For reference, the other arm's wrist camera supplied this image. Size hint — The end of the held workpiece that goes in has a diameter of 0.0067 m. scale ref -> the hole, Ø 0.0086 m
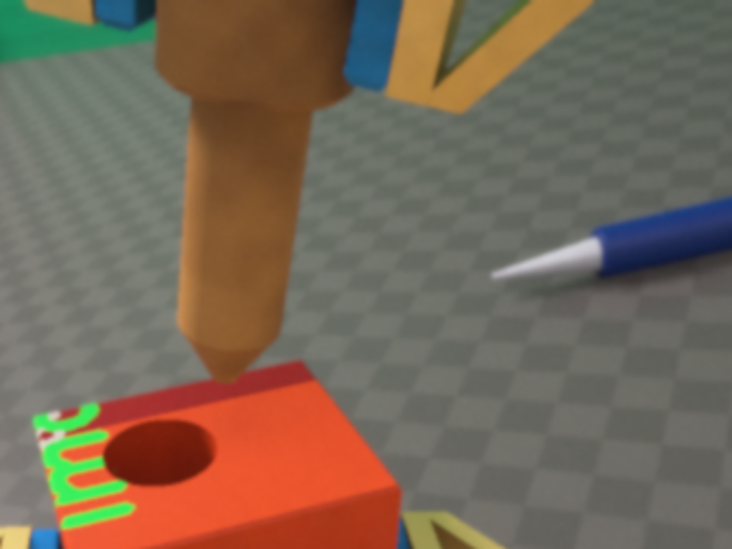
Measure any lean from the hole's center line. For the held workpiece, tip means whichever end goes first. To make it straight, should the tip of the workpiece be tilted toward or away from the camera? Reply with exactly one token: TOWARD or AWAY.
TOWARD
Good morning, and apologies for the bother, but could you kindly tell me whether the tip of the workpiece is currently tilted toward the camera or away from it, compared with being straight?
Away
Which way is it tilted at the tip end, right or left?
left
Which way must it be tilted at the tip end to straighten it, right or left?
right
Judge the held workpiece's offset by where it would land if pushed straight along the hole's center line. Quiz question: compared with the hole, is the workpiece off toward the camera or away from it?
Toward it
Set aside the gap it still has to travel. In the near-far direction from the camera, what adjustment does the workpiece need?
Move it farther from the camera.
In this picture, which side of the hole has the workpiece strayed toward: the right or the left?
It has strayed toward the right.
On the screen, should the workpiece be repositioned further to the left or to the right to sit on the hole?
It should be repositioned further to the left.
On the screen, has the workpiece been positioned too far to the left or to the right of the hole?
It has been positioned too far to the right.
